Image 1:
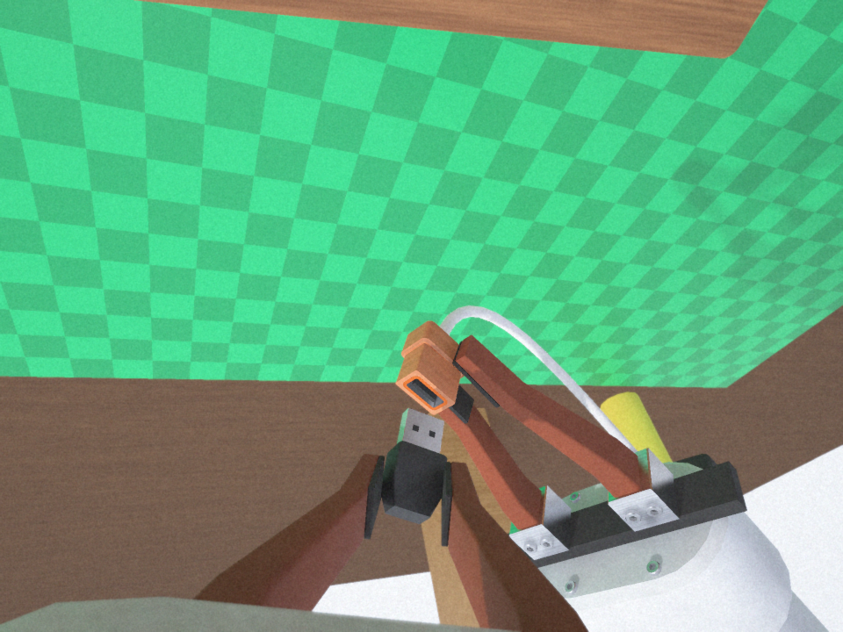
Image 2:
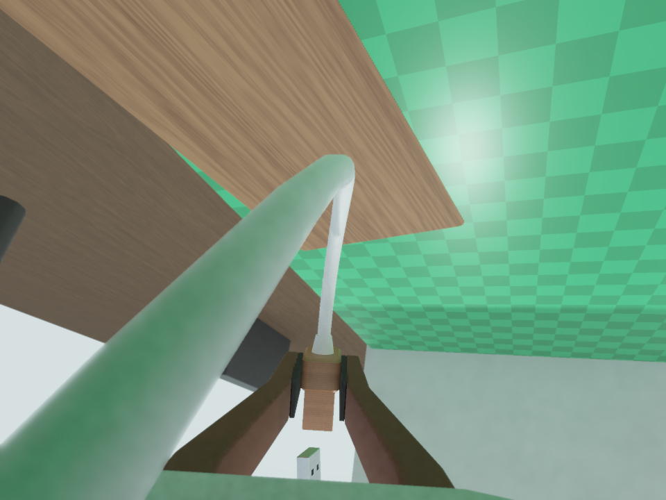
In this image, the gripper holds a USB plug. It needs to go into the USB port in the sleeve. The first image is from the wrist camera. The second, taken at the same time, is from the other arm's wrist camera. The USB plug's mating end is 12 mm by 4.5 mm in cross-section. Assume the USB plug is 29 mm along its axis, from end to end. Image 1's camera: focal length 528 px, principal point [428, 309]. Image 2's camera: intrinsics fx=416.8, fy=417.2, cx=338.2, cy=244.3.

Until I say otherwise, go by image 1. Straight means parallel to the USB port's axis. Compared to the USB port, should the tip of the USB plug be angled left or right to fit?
Right.
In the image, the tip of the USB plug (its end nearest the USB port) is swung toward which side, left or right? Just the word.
left
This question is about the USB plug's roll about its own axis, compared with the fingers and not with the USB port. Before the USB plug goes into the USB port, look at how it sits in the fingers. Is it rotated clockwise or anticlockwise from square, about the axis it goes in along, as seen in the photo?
It's rotated clockwise from square.
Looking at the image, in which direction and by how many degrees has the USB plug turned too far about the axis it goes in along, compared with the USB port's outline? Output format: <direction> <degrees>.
counterclockwise 17
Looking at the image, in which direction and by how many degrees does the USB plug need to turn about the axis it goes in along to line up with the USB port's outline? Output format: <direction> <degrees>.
clockwise 17
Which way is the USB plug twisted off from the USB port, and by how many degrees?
Counterclockwise, 17°
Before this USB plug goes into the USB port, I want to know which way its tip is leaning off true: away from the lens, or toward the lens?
Toward the lens
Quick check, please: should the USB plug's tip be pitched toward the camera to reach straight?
No
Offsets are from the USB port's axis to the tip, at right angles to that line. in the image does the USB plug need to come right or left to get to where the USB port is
left
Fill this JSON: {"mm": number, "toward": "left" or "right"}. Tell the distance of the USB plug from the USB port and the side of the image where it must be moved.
{"mm": 1.4, "toward": "left"}
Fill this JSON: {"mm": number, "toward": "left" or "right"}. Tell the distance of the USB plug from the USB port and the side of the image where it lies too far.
{"mm": 1.4, "toward": "right"}
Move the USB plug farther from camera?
Yes
